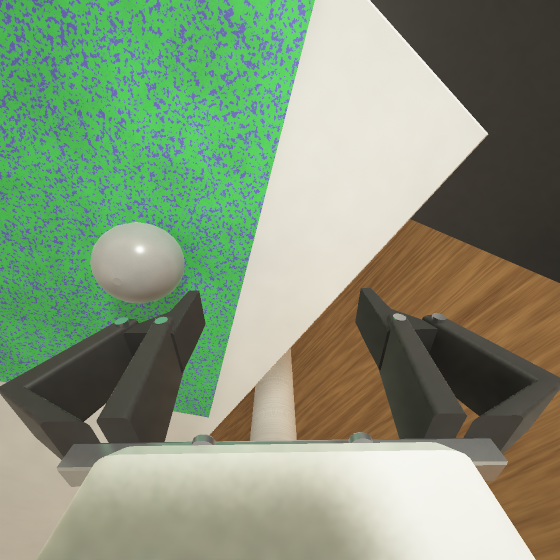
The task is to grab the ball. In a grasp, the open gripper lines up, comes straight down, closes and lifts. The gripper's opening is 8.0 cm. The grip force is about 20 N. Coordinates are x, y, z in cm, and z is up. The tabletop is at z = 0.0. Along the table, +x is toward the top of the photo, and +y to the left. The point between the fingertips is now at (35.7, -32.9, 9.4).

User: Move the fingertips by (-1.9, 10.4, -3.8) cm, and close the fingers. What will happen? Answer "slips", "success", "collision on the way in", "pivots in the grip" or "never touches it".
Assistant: slips

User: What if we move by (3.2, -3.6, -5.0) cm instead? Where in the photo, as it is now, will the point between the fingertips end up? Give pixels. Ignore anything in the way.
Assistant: (335, 222)

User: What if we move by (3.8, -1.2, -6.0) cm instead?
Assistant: (296, 210)

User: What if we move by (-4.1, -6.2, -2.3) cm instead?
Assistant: (371, 338)

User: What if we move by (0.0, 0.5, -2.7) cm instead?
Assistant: (272, 283)
